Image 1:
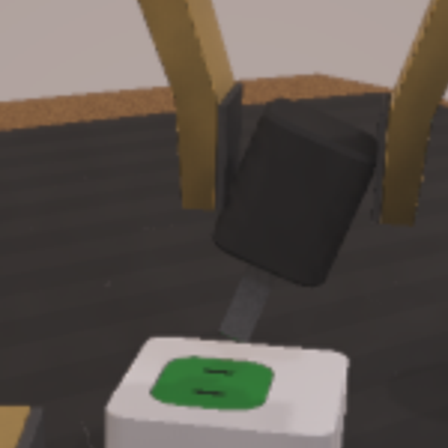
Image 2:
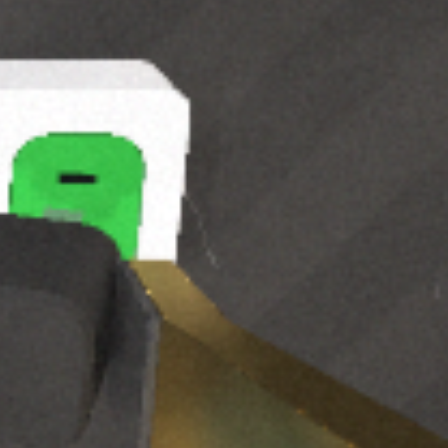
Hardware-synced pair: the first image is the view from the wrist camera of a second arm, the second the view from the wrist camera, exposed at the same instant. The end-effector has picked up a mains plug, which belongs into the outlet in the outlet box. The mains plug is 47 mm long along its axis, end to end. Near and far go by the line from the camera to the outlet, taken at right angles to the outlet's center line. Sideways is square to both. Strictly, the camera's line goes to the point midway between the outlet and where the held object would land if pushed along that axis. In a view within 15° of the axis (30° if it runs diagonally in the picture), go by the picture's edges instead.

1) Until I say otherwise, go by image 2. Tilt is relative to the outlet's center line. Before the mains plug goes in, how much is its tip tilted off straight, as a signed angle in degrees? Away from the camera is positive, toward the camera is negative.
+9.8°
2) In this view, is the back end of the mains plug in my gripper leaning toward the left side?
Yes
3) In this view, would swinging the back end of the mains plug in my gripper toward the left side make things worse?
Yes
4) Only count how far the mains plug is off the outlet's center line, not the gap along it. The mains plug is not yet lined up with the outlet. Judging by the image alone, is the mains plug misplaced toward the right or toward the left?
Toward the left
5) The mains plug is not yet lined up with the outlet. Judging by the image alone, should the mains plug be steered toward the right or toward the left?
Toward the right
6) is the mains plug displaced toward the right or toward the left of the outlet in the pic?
toward the left
